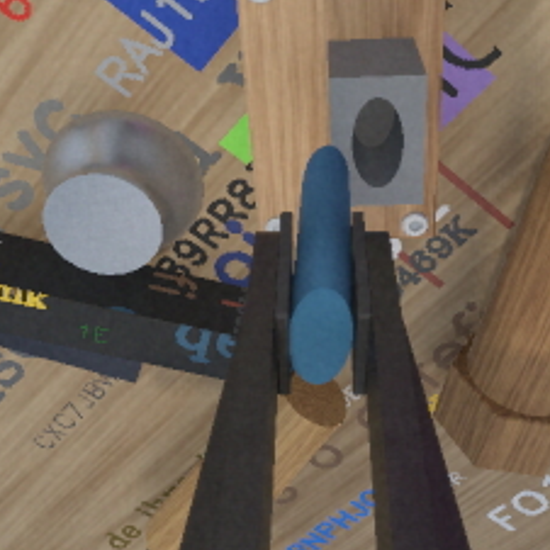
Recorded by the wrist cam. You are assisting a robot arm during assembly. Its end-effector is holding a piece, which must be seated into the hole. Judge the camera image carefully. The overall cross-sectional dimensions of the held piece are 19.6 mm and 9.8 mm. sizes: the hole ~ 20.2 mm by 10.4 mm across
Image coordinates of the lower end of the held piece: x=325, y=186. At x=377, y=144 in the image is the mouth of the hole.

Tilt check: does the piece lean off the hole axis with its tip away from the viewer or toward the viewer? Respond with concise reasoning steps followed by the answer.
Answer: If it were straight, the piece would be seen about 29° from end-on
It's seen about 31° from end-on
Its back end leans 31 - 29 = 2° away from the viewer, so its tip points toward the viewer
So: Toward
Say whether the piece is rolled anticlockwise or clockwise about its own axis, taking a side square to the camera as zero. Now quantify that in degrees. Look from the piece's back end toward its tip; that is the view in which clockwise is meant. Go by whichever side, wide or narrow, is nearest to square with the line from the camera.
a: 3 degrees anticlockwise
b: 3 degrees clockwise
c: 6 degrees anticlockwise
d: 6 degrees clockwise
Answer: b
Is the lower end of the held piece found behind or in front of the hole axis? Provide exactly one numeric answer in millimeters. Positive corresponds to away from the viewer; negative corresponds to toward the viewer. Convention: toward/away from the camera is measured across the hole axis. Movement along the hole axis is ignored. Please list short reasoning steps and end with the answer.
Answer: Tip at x=325, y=186, hole at x=377, y=144
Gap along the axis ≈ 0.5 mm
Pushed straight in, it lands at x=325, y=185
Its miss has a component of 37.7 px away from the viewer
Scale that way ≈ 4.33 px/mm
Offset = 37.7 / 4.33 = 8.7 mm
So: 8.7
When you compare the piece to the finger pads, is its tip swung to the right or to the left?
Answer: Right
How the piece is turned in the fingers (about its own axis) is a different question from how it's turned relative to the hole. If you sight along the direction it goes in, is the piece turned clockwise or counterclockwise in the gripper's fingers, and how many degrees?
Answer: Clockwise, 4 degrees
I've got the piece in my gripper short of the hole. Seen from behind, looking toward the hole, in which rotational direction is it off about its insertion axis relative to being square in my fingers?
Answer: Clockwise
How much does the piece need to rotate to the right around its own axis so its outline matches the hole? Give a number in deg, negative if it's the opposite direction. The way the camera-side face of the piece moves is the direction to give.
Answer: -7
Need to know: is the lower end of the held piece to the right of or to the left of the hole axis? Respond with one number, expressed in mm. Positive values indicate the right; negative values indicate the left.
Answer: -11.3
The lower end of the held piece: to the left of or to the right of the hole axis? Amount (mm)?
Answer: 11.3 mm left
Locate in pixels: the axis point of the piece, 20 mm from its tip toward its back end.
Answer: x=323, y=243
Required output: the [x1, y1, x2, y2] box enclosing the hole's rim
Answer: [352, 98, 403, 187]
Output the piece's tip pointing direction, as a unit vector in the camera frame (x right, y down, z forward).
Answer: [0.03, -0.50, 0.87]
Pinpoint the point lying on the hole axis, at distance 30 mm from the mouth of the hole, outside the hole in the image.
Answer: x=390, y=223
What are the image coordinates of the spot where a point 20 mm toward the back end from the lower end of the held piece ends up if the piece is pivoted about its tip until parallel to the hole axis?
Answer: x=325, y=240
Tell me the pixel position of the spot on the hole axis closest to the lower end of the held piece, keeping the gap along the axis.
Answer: x=377, y=145
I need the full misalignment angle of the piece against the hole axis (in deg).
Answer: 2
